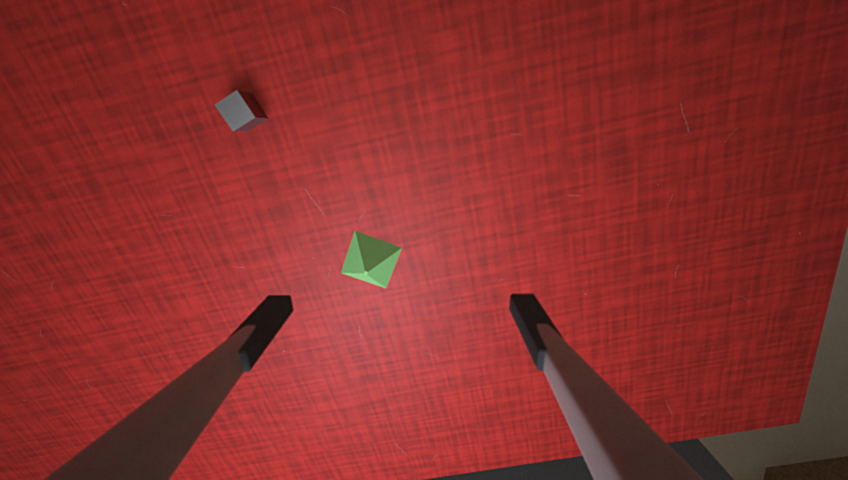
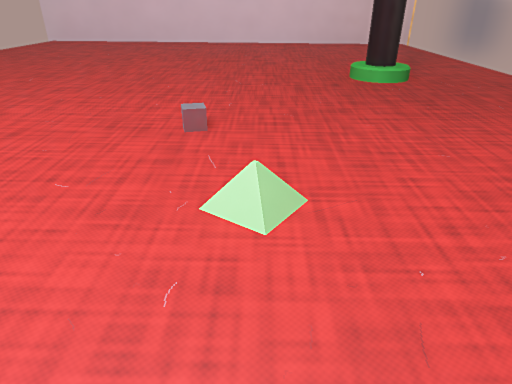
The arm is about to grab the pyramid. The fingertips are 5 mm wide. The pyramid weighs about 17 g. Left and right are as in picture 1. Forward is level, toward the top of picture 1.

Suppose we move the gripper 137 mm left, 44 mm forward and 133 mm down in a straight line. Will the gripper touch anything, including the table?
No
